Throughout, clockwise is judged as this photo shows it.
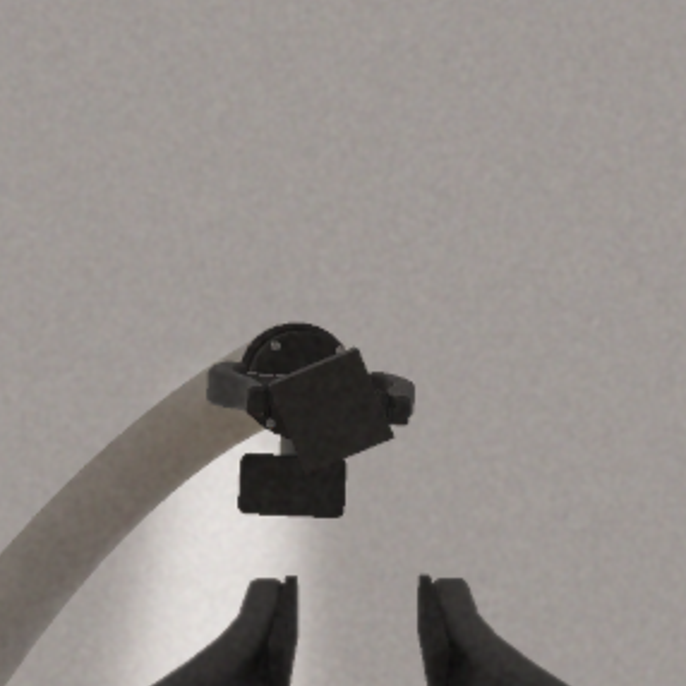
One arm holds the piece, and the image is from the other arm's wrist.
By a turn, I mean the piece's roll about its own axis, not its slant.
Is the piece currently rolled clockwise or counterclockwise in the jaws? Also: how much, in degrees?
27° counterclockwise

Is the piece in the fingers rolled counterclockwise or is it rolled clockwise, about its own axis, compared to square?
counterclockwise

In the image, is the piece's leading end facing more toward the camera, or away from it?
toward
